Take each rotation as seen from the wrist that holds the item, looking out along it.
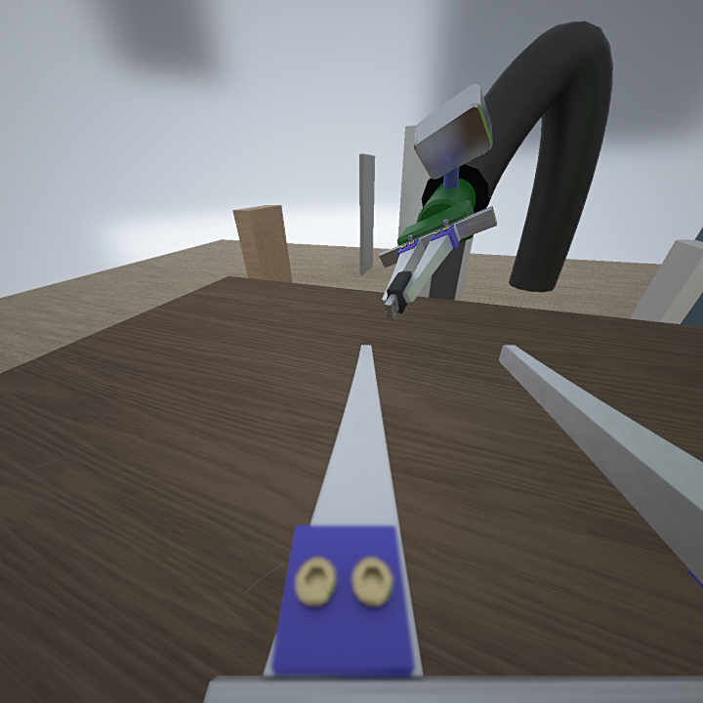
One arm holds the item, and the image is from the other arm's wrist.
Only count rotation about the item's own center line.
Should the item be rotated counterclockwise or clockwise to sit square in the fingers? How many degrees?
Clockwise, 19°

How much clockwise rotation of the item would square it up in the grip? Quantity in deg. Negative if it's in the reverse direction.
+19
